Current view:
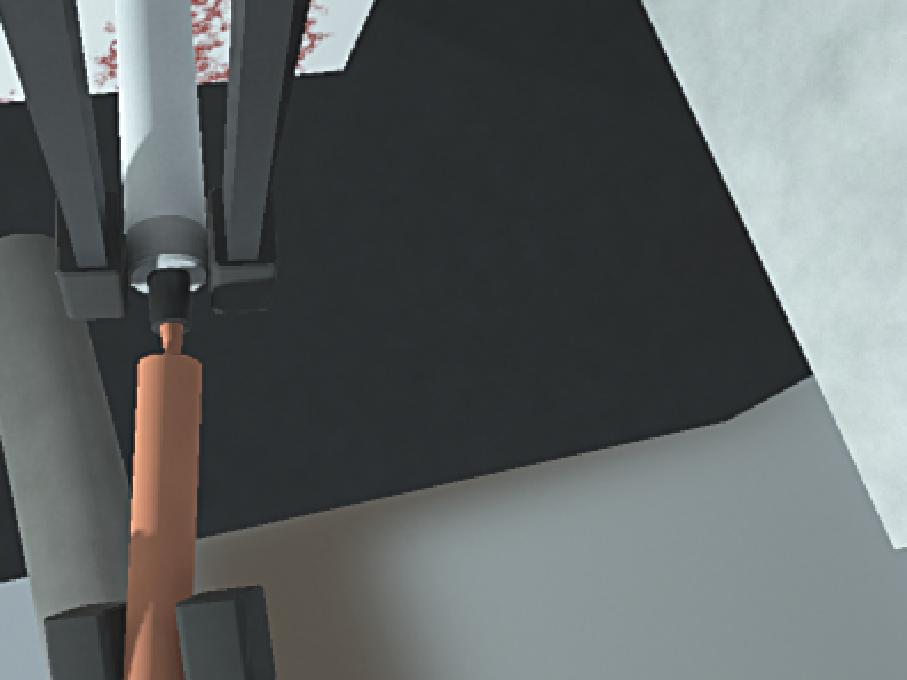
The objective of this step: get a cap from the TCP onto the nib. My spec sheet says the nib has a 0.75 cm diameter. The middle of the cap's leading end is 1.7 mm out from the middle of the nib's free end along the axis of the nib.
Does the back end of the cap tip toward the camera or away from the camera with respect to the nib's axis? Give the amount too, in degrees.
away, 2°
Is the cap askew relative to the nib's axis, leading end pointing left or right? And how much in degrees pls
right, 6°
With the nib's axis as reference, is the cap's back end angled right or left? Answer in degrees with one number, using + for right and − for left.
-6
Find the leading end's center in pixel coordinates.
(170, 363)
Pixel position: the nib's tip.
(173, 360)
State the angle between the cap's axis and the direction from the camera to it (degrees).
70°
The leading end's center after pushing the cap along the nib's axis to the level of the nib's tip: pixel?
(170, 354)
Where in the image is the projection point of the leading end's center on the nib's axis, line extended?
(174, 370)
